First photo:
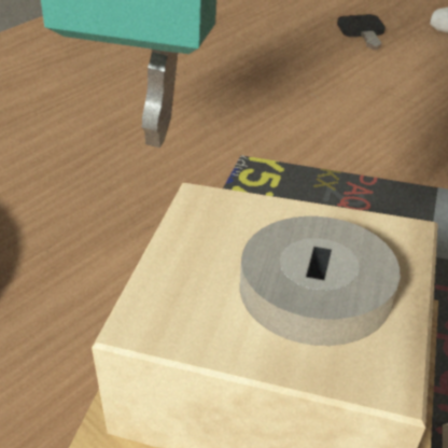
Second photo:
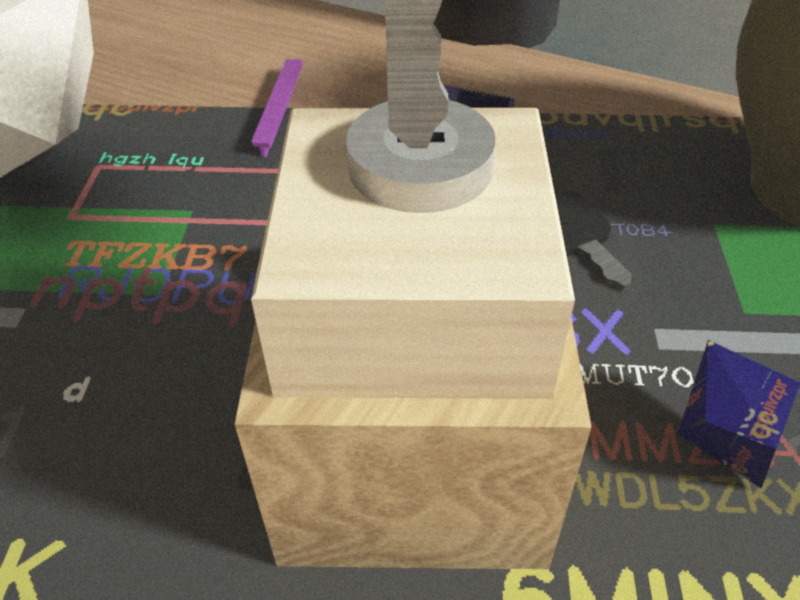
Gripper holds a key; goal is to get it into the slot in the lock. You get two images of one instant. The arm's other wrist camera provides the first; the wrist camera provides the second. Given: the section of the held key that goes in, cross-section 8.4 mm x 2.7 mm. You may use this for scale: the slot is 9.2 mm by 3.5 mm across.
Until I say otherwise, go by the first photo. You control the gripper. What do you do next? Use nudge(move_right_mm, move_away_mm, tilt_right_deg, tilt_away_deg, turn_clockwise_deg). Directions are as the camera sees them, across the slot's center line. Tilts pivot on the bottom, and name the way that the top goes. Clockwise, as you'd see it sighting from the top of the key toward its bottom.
nudge(30.5, -7.3, -8, 1, 0)
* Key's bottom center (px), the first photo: [155, 142]
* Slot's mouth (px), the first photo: [318, 263]
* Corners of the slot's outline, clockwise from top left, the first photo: [313, 246], [332, 249], [324, 281], [305, 277]
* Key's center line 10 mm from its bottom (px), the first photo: [159, 91]
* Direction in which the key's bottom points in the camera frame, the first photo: [-0.08, 0.70, 0.71]
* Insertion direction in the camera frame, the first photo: [0.05, 0.73, 0.69]
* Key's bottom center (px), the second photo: [418, 144]
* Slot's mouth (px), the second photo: [420, 137]
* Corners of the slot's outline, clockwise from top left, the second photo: [397, 132], [444, 132], [444, 142], [396, 142]
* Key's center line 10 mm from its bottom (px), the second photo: [418, 77]
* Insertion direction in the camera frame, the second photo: [0.01, 0.69, 0.73]
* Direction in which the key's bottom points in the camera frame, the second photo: [0.02, 0.78, 0.63]
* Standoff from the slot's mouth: 20 mm
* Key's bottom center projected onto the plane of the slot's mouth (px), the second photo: [417, 248]
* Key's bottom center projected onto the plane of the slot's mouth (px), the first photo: [160, 232]
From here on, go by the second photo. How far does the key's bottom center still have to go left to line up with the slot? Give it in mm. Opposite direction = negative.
0
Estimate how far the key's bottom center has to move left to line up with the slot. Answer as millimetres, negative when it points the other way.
0
